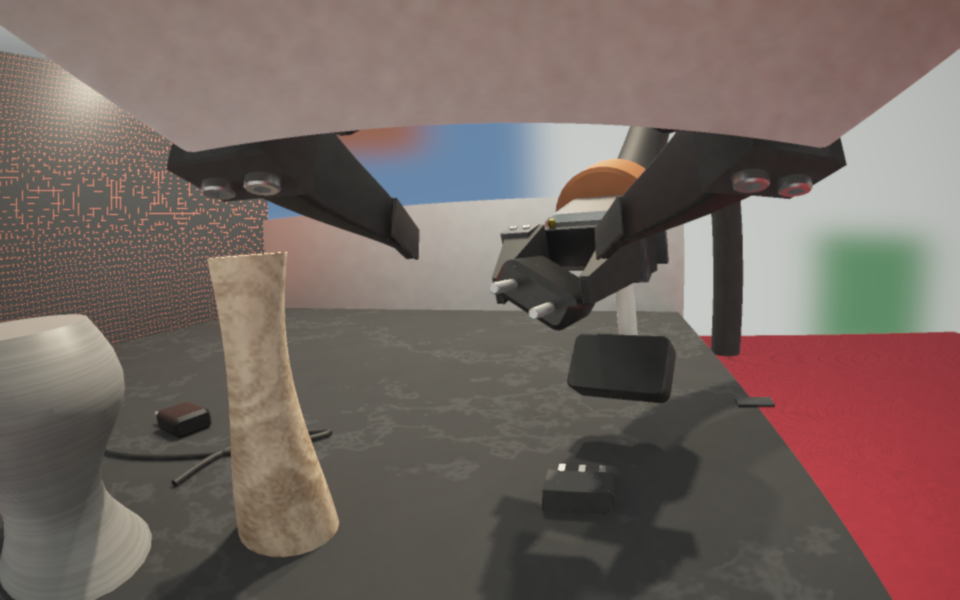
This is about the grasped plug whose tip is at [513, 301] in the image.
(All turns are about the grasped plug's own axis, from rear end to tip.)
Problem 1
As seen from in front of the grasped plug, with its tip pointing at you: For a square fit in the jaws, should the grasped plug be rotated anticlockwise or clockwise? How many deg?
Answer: 31° anticlockwise
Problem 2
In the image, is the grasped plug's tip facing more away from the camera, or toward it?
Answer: Toward
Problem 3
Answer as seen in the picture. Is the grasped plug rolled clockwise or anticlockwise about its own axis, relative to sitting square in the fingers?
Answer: Clockwise
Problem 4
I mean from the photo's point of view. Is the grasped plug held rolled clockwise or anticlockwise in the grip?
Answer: Clockwise
